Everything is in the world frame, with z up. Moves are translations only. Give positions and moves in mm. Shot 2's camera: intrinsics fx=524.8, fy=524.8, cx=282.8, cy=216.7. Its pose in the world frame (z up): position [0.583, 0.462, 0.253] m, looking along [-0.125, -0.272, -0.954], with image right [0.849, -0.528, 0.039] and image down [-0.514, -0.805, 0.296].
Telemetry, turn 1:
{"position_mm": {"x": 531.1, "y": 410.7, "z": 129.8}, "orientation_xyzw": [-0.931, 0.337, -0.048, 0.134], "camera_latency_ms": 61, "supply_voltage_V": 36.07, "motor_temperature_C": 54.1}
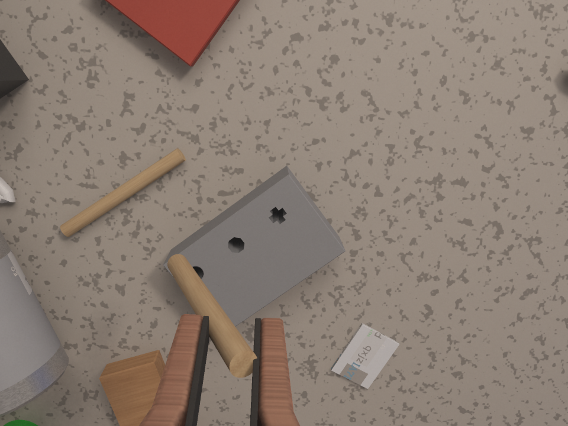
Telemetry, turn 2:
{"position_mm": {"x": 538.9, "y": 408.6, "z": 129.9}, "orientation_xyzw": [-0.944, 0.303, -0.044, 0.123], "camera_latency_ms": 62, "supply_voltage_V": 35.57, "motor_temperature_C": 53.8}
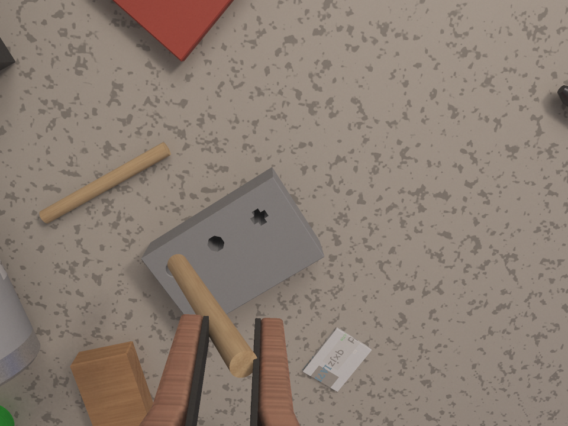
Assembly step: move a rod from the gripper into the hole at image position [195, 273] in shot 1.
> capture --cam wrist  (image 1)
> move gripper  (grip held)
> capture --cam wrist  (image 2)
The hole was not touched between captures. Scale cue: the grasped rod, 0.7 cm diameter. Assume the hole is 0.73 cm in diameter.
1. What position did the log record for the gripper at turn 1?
{"x": 531.1, "y": 410.7, "z": 129.8}
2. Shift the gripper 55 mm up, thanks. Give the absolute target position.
{"x": 538.9, "y": 408.6, "z": 184.9}
